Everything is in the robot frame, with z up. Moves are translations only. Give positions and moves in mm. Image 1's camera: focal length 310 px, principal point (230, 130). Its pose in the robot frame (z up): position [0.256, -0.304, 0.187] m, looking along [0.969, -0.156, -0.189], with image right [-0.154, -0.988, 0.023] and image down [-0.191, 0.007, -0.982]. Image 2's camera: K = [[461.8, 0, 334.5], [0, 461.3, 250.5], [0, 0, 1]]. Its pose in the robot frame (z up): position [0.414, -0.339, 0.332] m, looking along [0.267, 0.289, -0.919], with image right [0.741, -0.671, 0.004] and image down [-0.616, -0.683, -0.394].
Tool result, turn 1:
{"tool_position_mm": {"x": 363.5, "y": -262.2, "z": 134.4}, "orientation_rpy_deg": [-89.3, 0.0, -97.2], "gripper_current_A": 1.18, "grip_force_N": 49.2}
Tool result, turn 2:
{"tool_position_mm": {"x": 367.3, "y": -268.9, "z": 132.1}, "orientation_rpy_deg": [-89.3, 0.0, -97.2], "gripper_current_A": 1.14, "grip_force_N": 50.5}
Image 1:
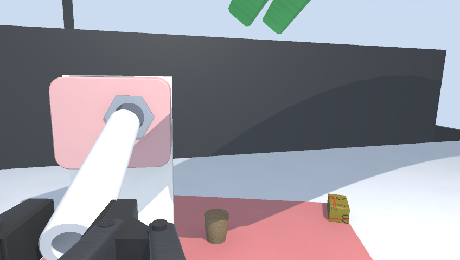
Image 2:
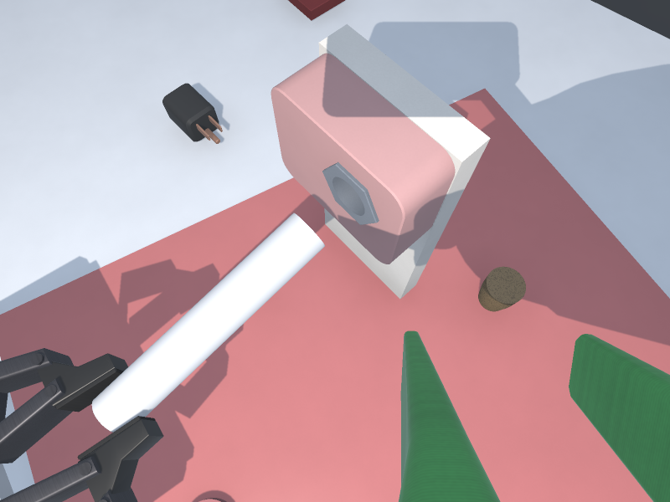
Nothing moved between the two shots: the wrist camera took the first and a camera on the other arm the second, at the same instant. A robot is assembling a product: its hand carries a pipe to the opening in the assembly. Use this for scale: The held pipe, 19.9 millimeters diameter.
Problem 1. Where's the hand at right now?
{"x": 367.3, "y": -268.9, "z": 132.1}
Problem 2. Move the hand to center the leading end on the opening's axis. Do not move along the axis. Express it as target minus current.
{"x": 0.0, "y": 0.3, "z": 0.8}
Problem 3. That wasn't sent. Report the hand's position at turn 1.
{"x": 363.5, "y": -262.2, "z": 134.4}
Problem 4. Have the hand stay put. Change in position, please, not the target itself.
{"x": 0.0, "y": 0.0, "z": 0.0}
